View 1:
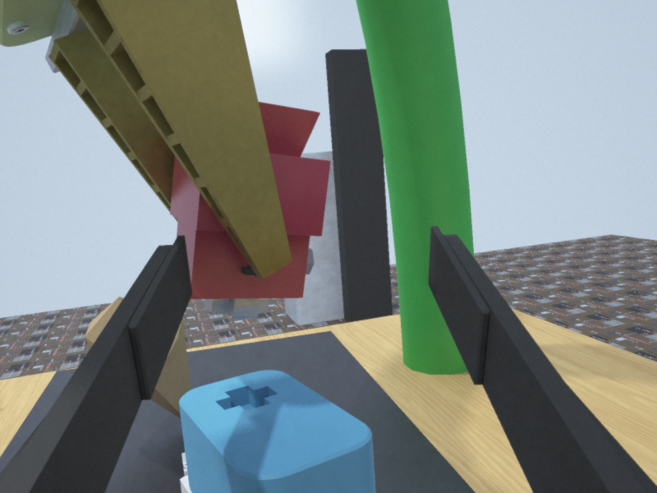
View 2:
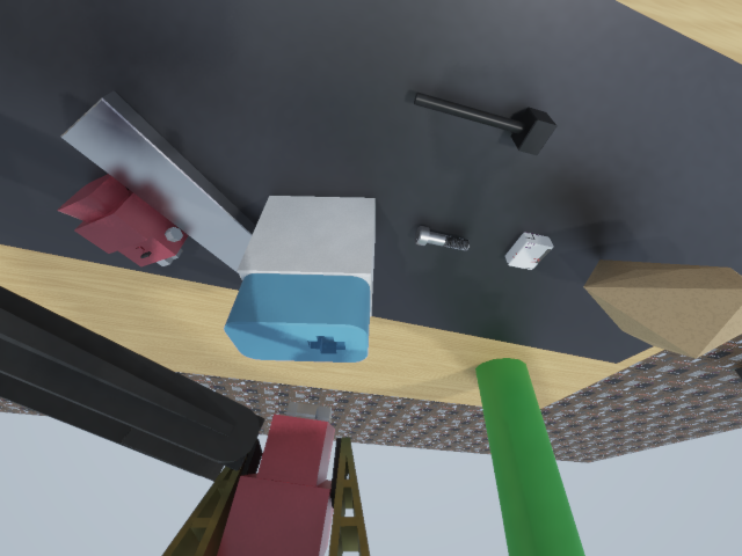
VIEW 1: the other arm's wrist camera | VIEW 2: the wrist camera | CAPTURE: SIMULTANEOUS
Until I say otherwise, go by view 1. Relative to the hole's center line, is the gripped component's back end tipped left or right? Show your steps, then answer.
Tip at (235, 310)
10 mm back along its center line: (239, 275)
If it were straight, that would be at (232, 275)
The difference has a component of 6.9 px right
At about 3.62 px/mm, that's 6.9 / 3.62 = 1.9 mm
Its back end leans asin(1.9 / 10) = 11° that way, so its tip points left
Final answer: right

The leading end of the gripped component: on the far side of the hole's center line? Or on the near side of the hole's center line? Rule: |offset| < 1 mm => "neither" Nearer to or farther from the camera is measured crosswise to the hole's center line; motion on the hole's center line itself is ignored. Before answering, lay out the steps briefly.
View 1: tip at (235, 310), hole at (246, 397)
View 2: tip at (311, 405), hole at (326, 345)
Let g be the gap along the axis, d the offset away from view 1's camera, and s the offset to the right in view 1
s ≈ -0.7 mm
In view 1 it looks 24.2 mm out along the axis: 0.92 g + 0.39 d = 24.2
In view 2 it looks -2.5 mm across the axis (right is positive): 0.99 d - 0.17 s = -2.5
Solving: g = 27.4 mm, d = -2.6 mm
Final answer: near side
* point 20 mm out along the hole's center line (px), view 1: (240, 332)
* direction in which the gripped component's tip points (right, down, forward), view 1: [-0.12, 0.98, 0.14]
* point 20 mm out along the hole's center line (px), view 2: (320, 389)
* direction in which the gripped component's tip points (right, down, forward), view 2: [0.12, -0.85, 0.51]
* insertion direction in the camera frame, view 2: [0.03, -0.76, 0.65]
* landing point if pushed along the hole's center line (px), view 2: (321, 343)
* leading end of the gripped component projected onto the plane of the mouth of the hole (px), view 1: (244, 401)

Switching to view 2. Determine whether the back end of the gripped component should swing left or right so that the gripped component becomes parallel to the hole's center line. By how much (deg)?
3° right

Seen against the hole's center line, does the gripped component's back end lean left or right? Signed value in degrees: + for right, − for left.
-3
